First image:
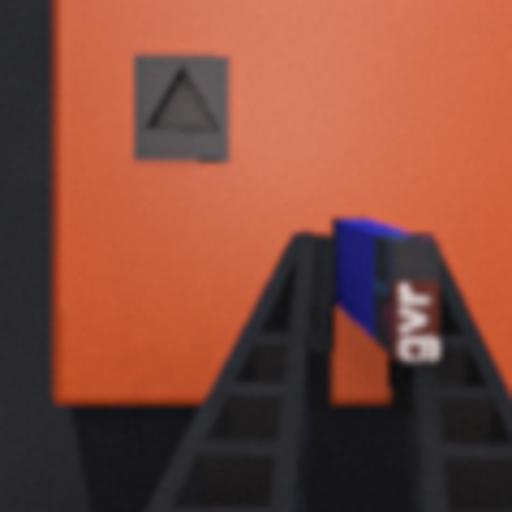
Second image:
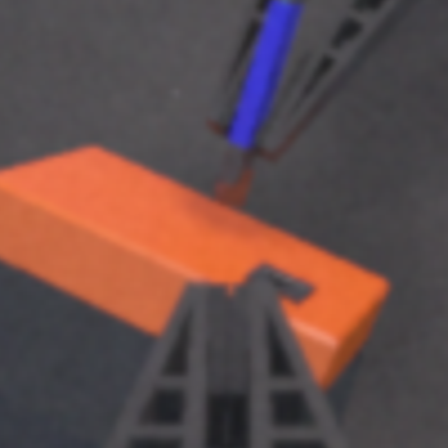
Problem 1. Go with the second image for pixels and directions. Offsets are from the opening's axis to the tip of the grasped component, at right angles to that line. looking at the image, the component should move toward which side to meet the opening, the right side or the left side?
the right side
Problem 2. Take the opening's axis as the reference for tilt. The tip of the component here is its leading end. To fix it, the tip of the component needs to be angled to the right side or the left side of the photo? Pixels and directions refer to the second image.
It needs to be angled to the left side.
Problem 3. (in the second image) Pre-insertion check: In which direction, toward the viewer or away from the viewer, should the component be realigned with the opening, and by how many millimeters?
Toward the viewer, 21.6 mm
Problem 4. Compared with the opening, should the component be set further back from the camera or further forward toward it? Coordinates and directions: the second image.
Further forward
